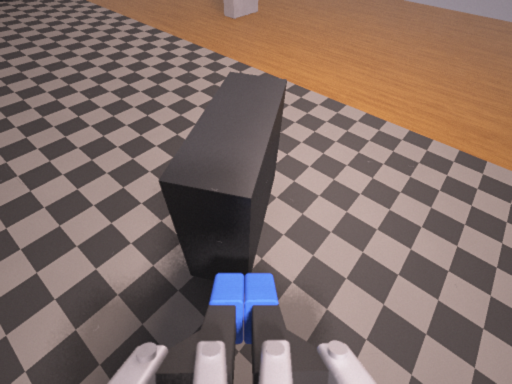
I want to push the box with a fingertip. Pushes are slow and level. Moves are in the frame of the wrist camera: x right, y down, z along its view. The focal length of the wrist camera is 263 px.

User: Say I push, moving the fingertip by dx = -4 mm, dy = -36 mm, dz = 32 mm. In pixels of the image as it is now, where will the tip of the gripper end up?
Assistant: (239, 197)

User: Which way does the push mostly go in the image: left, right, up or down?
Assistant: up

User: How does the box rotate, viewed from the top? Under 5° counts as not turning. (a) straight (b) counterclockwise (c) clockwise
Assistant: a

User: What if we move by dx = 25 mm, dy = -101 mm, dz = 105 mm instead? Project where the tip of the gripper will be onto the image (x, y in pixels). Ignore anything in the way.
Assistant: (281, 113)

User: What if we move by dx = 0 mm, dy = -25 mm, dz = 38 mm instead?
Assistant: (247, 217)

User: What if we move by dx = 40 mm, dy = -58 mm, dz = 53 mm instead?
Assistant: (315, 160)

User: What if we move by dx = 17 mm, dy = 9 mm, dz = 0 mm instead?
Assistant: (287, 314)

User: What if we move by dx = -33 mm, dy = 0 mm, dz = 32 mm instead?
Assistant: (182, 268)

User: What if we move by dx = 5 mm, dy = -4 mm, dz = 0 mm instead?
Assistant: (256, 282)
